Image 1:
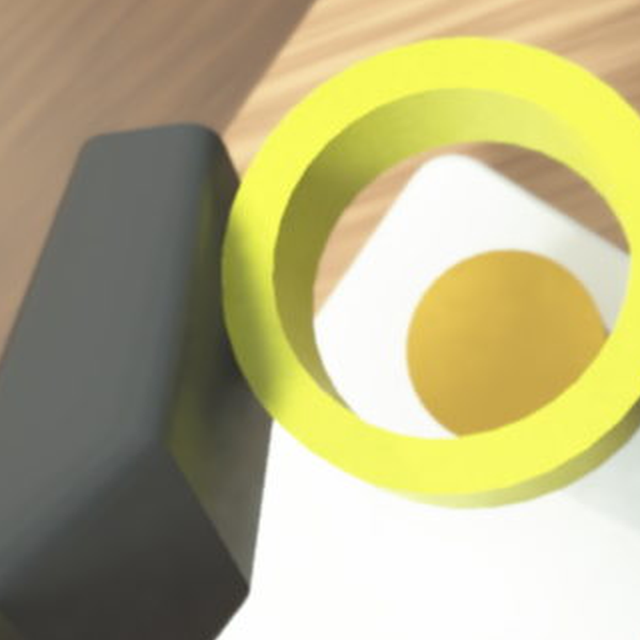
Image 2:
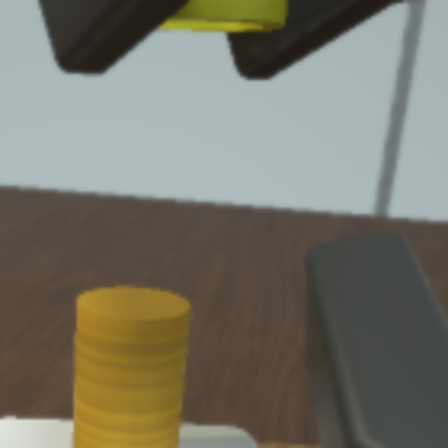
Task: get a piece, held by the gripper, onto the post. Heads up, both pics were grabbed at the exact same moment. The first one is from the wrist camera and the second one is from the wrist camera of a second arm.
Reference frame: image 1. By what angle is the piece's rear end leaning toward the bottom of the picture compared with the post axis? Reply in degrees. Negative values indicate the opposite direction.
-2.7
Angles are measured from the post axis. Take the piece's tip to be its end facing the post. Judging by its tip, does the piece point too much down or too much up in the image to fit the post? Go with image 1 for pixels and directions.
down
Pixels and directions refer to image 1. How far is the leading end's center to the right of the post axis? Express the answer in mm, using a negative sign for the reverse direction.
4.7
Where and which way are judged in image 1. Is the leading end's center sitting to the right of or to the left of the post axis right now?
right
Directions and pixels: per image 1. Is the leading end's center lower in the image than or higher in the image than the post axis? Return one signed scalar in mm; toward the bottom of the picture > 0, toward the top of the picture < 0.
4.1
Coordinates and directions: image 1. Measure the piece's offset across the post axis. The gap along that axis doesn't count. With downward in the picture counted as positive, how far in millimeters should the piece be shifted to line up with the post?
-4.1 mm
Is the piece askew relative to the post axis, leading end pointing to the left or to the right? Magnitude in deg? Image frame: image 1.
left, 0.7°
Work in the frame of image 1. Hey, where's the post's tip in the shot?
(503, 347)
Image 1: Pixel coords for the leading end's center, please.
(472, 295)
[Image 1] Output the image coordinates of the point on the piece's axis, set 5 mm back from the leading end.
(459, 276)
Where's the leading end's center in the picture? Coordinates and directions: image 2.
(190, 26)
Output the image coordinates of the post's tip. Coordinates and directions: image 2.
(133, 302)
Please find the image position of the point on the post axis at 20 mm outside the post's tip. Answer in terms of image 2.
(140, 186)
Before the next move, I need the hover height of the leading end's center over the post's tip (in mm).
44.7 mm
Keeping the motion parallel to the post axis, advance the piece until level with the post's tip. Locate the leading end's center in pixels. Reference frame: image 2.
(169, 304)
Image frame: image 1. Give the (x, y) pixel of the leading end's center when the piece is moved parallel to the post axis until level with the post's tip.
(551, 387)
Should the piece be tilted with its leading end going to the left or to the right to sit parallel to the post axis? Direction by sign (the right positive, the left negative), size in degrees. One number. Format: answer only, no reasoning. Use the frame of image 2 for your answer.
-1.2
